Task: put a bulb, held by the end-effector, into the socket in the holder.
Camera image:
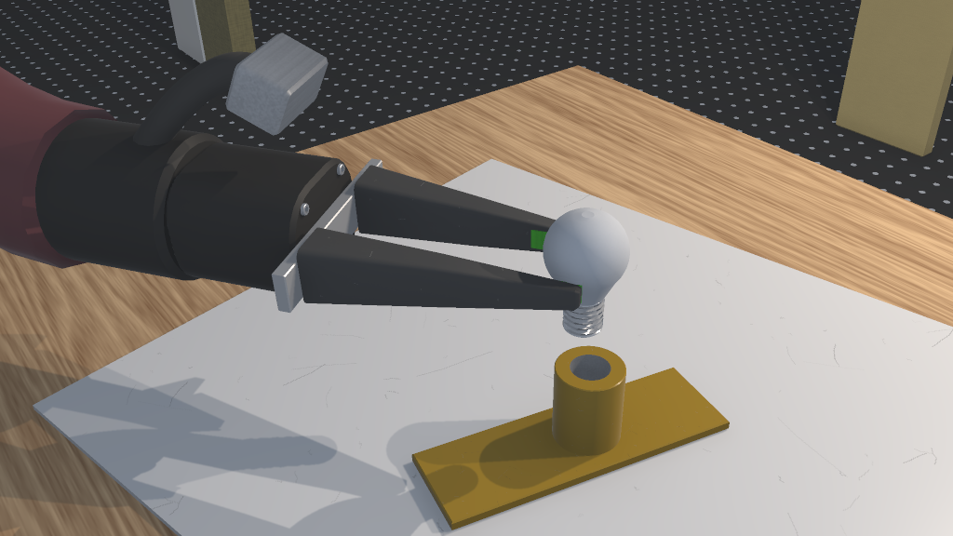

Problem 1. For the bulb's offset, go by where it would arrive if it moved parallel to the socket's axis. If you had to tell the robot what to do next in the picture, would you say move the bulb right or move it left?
I'd say move it right.

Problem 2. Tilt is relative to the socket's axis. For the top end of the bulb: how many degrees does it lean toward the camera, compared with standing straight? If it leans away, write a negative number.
+2°
